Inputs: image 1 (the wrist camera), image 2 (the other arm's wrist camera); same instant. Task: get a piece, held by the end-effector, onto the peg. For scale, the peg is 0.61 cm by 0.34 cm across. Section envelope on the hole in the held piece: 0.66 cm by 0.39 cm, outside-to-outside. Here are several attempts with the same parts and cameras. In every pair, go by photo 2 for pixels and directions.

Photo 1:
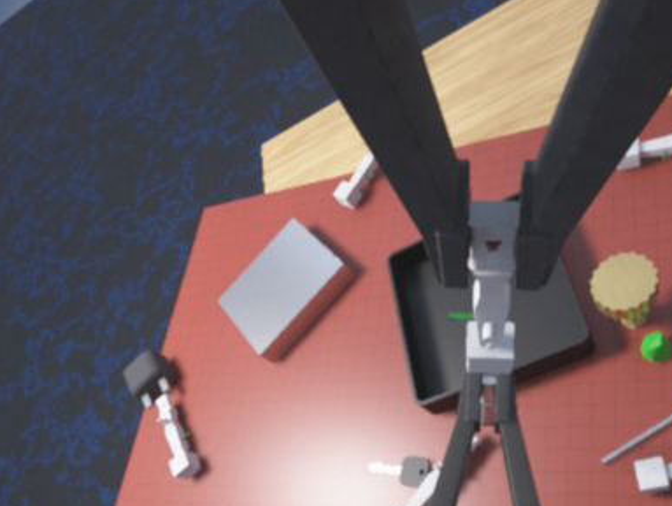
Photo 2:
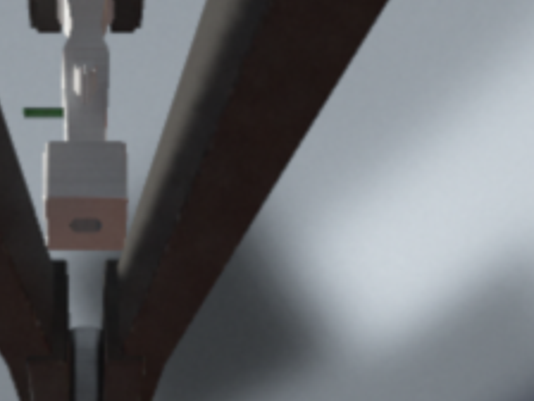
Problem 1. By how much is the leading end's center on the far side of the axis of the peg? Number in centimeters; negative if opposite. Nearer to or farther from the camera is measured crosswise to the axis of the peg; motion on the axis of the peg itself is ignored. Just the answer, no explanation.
0.00

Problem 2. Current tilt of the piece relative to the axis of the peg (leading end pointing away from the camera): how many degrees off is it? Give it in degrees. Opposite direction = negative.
0

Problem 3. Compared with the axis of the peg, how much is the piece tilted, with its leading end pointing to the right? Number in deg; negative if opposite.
0

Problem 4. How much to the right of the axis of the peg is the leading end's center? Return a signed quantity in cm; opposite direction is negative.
0.00

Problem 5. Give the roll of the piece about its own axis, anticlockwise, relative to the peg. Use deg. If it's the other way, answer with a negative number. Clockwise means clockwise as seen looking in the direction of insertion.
0
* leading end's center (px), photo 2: [85, 225]

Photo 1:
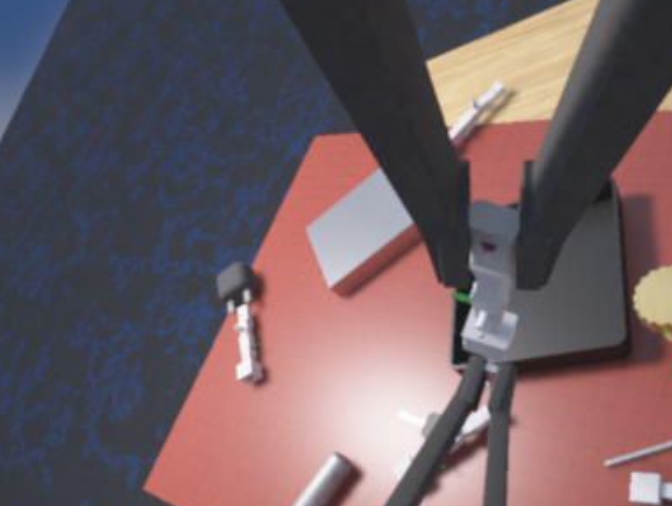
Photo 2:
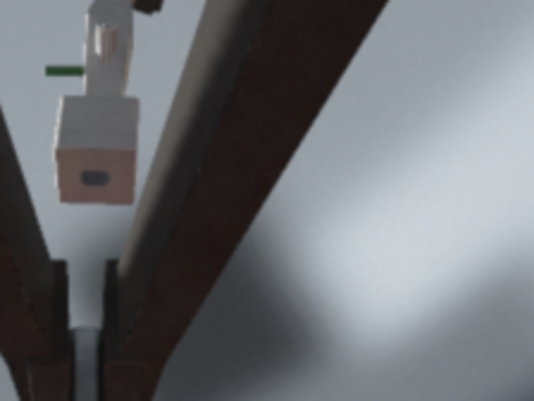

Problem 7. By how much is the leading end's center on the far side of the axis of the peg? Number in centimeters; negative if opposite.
-0.03

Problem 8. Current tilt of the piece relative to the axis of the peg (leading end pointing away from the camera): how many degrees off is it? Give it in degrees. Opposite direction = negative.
0

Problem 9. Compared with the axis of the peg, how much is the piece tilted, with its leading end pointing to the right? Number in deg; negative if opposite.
-5

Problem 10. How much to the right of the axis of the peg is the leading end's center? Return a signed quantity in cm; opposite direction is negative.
0.19

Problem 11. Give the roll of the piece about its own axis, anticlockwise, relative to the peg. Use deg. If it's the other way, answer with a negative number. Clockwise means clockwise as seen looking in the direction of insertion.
-2
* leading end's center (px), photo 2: [94, 178]

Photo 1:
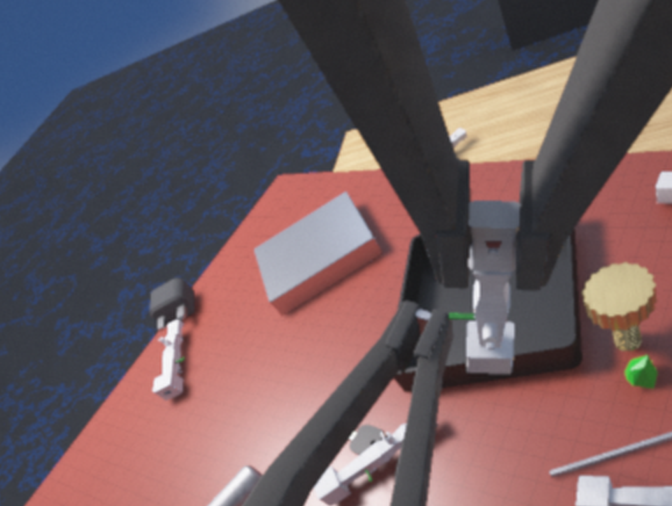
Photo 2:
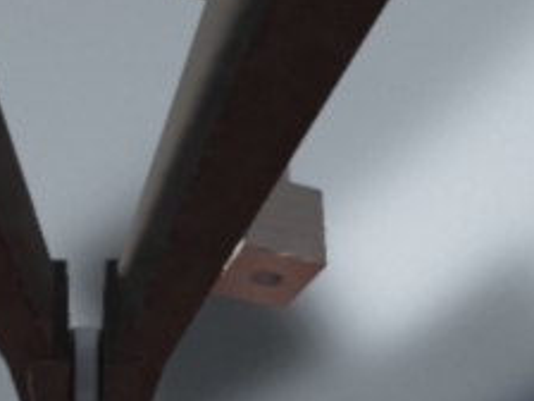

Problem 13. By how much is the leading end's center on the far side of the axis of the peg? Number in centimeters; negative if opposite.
-0.65

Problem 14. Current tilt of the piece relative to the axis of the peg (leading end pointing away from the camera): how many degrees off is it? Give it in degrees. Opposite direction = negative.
7

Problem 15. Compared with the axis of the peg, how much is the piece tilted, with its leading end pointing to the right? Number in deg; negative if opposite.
-2

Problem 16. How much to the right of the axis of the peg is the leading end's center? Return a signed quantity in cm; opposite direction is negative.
3.33

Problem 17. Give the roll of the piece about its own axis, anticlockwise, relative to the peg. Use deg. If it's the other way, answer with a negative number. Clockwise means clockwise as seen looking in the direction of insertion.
17
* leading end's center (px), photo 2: [265, 278]

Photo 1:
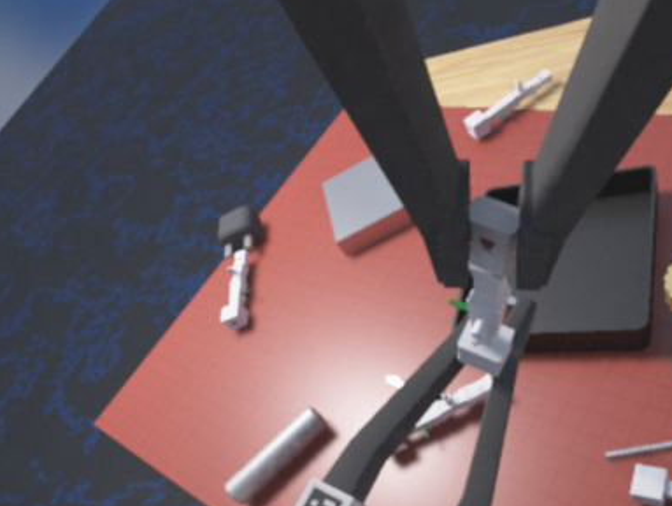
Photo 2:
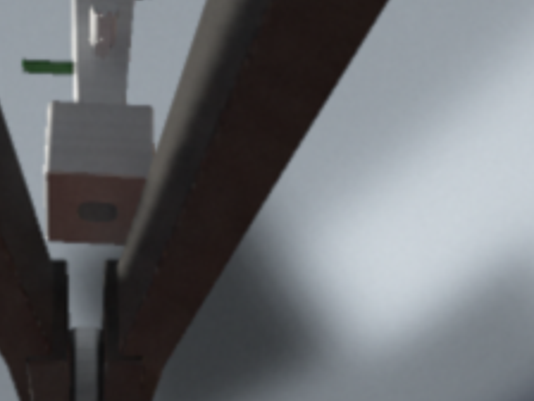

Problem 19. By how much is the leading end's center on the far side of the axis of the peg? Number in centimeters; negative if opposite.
-2.66

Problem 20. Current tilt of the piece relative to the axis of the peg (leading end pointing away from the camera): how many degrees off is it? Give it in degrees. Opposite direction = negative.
0

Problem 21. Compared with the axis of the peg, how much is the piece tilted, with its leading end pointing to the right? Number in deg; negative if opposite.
-2

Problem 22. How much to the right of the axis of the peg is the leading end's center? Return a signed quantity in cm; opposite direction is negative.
0.21

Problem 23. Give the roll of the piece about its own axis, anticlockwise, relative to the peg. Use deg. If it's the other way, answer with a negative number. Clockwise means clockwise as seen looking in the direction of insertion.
2
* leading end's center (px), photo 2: [97, 212]

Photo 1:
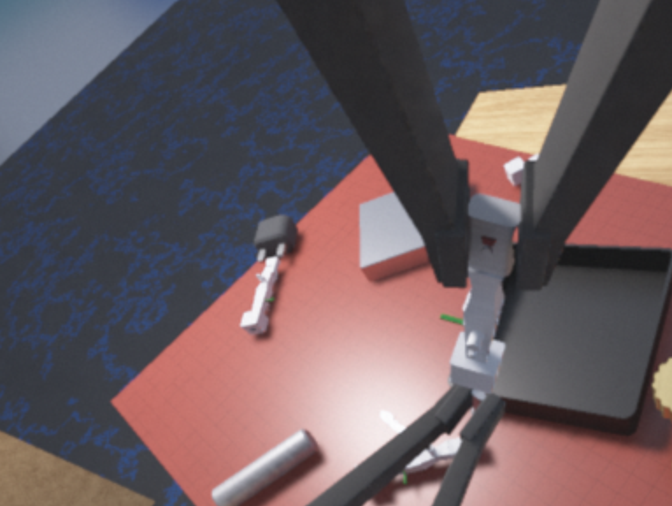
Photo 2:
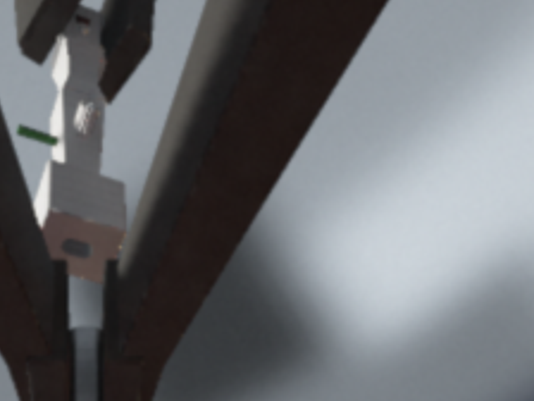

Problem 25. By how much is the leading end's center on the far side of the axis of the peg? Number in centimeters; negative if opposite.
0.04

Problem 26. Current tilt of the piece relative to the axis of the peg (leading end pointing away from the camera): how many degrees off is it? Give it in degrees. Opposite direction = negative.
-7

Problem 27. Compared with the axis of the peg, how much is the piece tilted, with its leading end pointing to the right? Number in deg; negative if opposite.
0

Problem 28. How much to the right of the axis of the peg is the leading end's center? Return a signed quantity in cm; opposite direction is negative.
-0.17

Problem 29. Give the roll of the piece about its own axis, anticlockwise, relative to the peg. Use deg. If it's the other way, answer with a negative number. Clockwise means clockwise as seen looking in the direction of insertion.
19
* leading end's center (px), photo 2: [77, 248]
